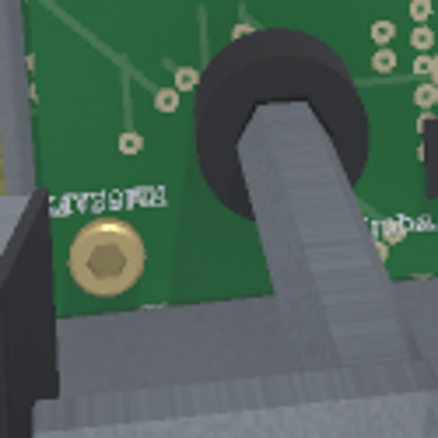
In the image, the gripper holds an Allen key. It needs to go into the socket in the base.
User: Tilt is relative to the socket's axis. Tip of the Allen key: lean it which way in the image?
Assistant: Right

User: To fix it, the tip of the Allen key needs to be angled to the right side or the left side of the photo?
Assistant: It needs to be angled to the right side.

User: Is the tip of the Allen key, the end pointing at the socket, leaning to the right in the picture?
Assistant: No

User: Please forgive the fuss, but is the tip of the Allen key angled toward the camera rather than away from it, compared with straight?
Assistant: Yes

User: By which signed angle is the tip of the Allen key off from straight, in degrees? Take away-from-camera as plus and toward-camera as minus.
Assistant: -2°
